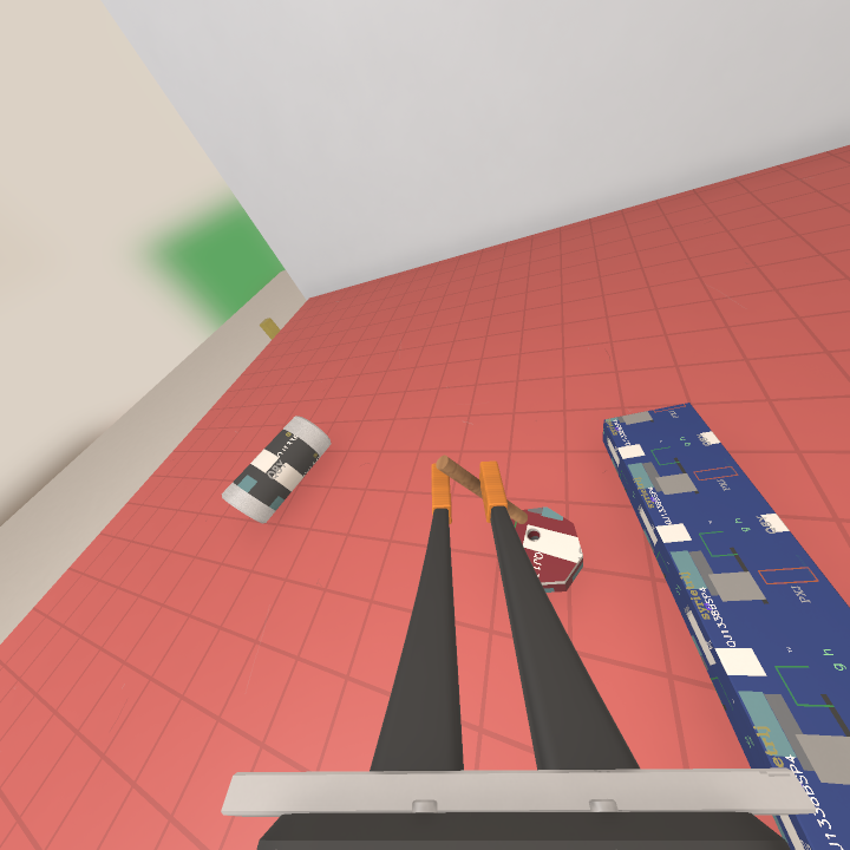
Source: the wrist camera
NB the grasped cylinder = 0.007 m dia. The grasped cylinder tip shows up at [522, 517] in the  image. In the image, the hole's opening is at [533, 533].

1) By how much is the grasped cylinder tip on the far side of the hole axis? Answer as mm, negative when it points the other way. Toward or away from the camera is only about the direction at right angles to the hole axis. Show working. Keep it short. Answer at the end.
Leading end at [522, 517], hole at [533, 533]
Gap along the axis ≈ 26.5 mm
Pushed straight in, it lands at [528, 535]
Its miss has a component of 0.7 px toward the camera
Scale that way ≈ 1.63 px/mm
Offset = 0.7 / 1.63 = 0.4 mm
Answer: -0.4
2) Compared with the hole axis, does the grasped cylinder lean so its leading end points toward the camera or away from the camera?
toward
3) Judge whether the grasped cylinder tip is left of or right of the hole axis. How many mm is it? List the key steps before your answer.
Leading end at [522, 517], hole at [533, 533]
Gap along the axis ≈ 26.5 mm
Pushed straight in, it lands at [528, 535]
Its miss has a component of 5.6 px left
Scale that way ≈ 1.64 px/mm
Offset = 5.6 / 1.64 = 3.4 mm
Answer: left, 3.4 mm
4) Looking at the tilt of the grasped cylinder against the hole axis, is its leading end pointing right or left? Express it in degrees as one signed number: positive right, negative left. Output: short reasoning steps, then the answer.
Leading end at [522, 517]
50 mm back along its center line: [469, 481]
If it were straight, that would be at [506, 471]
The difference has a component of 39.0 px left
At about 2.16 px/mm, that's 39.0 / 2.16 = 18.1 mm
Its upper end leans asin(18.1 / 50) = 21° that way, so its leading end points right
Answer: 21
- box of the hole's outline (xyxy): [526, 527, 540, 540]
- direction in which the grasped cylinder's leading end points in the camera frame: [0.67, 0.52, 0.54]
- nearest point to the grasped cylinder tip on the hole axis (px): [527, 515]
